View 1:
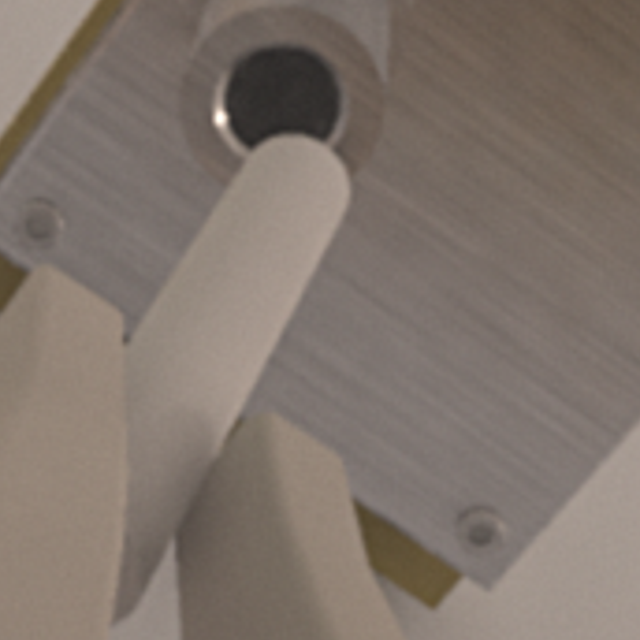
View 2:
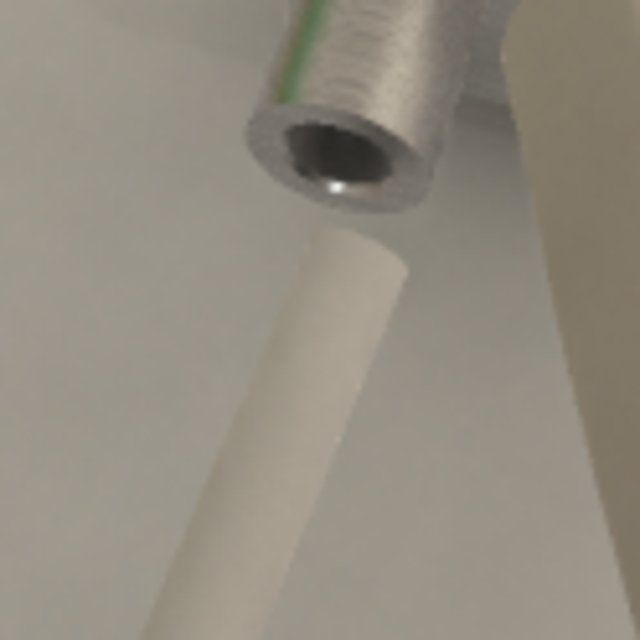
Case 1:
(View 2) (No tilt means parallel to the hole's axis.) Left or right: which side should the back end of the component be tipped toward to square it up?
Right
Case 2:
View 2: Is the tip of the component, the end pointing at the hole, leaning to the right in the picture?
Yes
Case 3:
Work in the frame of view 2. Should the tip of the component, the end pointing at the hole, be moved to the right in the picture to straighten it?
No
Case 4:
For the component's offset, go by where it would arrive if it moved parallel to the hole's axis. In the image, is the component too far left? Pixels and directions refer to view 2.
No
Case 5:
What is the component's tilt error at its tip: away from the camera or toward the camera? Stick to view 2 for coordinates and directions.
The tip is off by 9° toward the camera.
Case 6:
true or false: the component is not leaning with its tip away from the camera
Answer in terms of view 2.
true
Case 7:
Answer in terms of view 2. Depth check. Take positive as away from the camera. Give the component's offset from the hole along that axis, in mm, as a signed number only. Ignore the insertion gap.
+3
